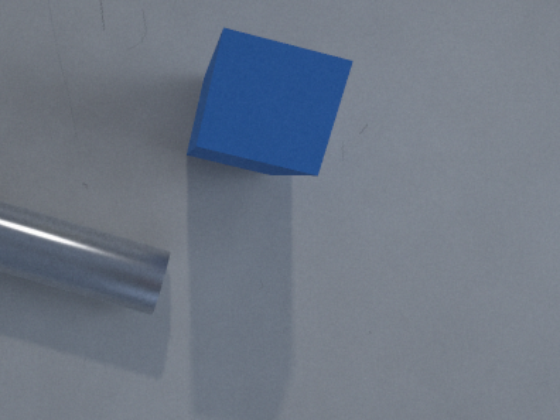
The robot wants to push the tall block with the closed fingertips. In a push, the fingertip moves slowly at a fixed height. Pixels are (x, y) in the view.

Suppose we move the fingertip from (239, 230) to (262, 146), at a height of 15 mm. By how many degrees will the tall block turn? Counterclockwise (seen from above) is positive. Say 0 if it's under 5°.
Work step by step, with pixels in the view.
In the view, it goes mostly up.
The center of mass is at (251, 118). Projected to the push's height, it's at (244, 123).
The push's line passes right of the center of mass.
Pushing up, right of the center of mass, turns it counterclockwise.
Answer: 20
